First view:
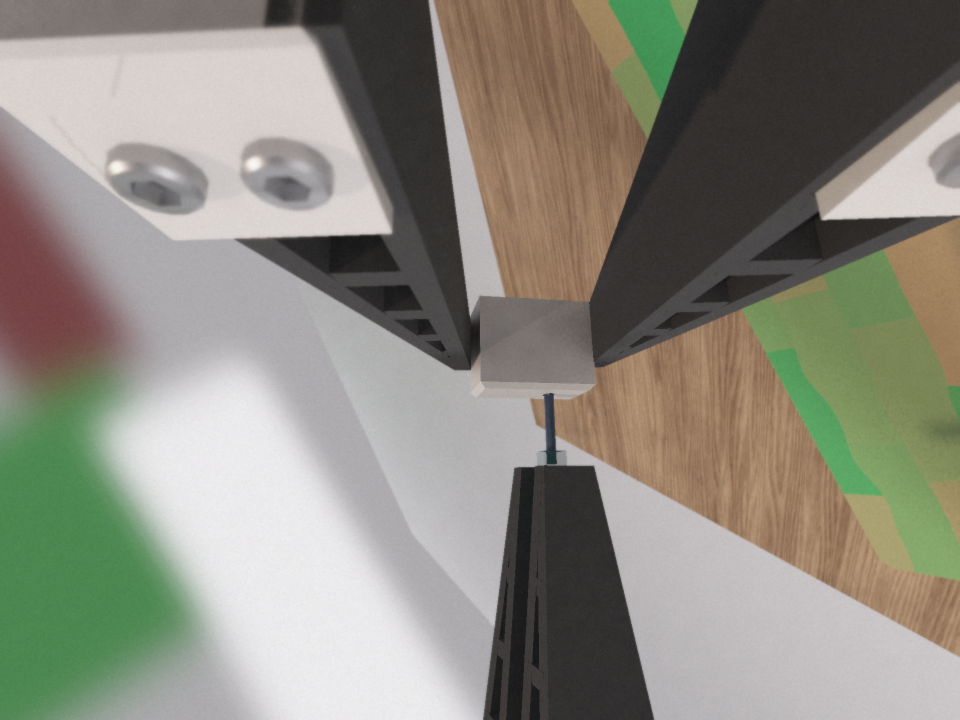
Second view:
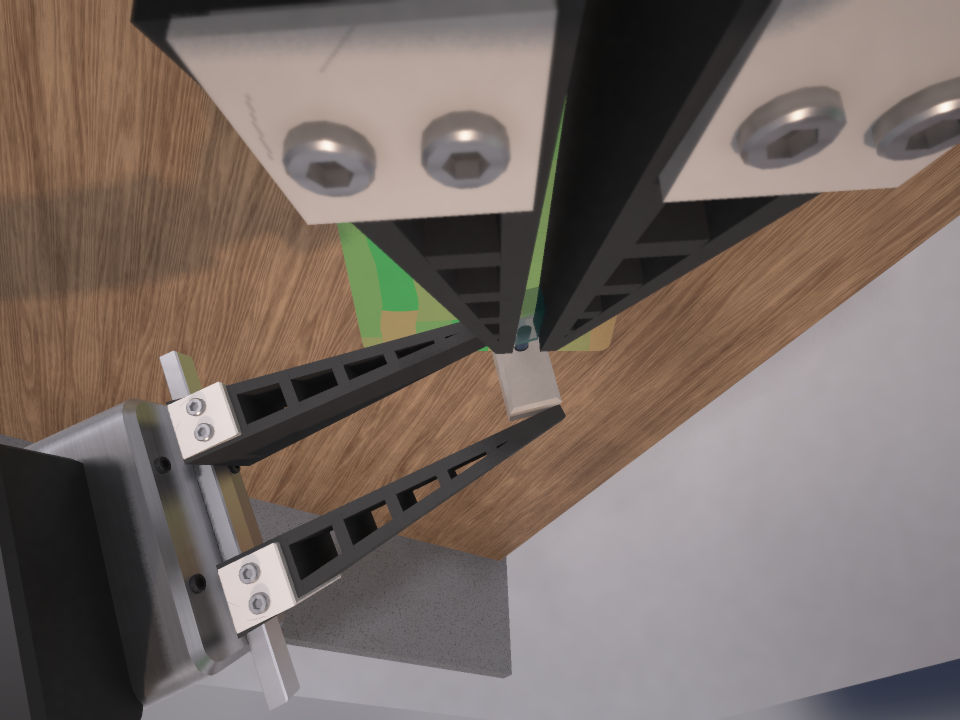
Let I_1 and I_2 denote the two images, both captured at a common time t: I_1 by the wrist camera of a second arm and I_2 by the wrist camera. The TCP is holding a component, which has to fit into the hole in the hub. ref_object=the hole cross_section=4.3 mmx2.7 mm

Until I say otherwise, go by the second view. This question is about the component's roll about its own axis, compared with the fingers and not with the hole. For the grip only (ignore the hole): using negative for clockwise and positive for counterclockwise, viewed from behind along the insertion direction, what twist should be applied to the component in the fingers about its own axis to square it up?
-11°
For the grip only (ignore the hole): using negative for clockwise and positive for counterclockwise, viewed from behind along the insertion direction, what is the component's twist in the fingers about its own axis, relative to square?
11°
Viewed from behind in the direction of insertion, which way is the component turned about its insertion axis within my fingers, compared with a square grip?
Anticlockwise
